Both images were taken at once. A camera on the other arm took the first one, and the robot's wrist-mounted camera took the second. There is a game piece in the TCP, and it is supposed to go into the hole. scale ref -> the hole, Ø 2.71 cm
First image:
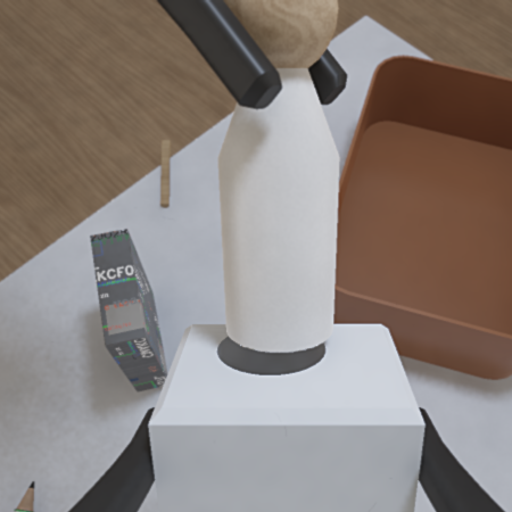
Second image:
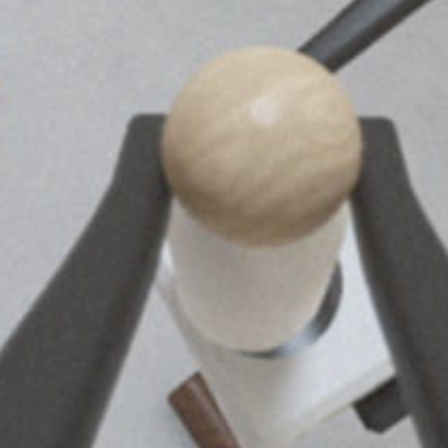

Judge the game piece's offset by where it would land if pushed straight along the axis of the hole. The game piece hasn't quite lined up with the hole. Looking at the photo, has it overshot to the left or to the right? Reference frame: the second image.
It has overshot to the left.

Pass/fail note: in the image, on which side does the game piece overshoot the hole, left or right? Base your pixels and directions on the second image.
Left

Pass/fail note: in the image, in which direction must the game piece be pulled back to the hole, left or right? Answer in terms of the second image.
Right
